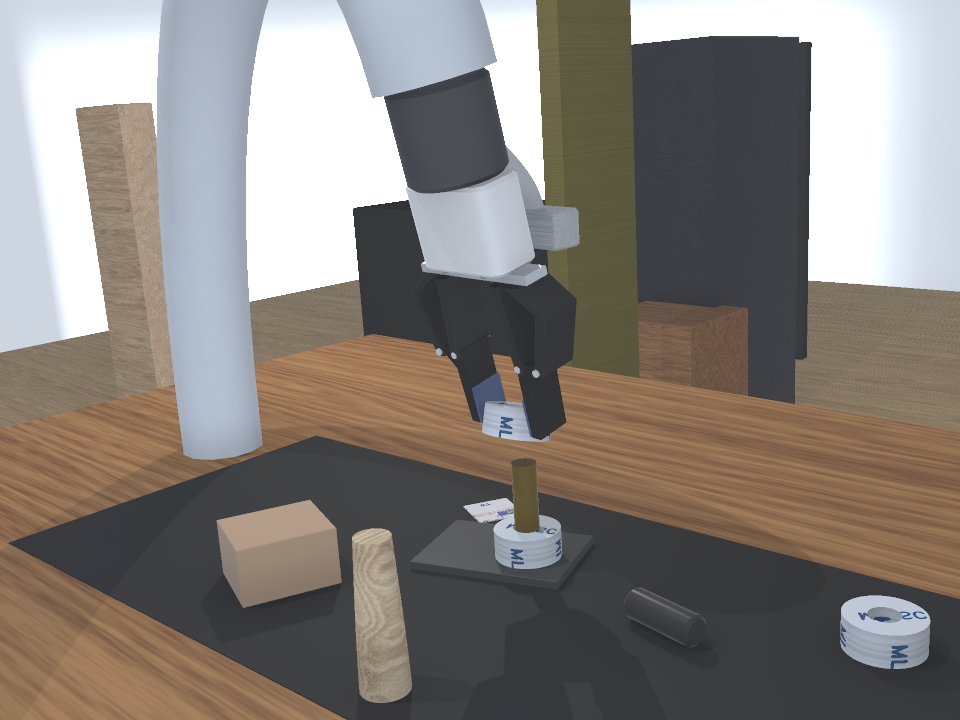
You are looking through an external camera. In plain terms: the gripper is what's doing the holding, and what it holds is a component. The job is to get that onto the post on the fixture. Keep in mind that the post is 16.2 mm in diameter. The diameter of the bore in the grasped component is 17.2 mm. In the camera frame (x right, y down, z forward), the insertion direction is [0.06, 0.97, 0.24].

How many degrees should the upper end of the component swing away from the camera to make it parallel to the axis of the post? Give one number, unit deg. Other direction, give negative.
-11
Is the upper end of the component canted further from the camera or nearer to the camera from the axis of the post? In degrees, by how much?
11° further
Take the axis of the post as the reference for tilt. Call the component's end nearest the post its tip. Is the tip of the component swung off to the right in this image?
No.
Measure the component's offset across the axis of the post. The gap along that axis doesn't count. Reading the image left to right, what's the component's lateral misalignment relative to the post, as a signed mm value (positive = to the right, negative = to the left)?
-4.0 mm
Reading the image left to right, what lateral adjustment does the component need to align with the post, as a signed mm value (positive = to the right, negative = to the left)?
+4.0 mm
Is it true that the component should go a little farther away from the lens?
No
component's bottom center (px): [515, 435]
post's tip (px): [523, 462]
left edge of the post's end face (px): [511, 463]
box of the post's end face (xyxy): [511, 458, 536, 466]
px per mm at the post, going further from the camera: 0.5
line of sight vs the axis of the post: 70°
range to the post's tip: 65.9 cm
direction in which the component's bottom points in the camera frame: [-0.11, 0.99, 0.06]
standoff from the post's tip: 17.1 mm
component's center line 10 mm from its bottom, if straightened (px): [515, 420]
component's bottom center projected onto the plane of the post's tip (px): [517, 461]
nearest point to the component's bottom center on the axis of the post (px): [522, 436]
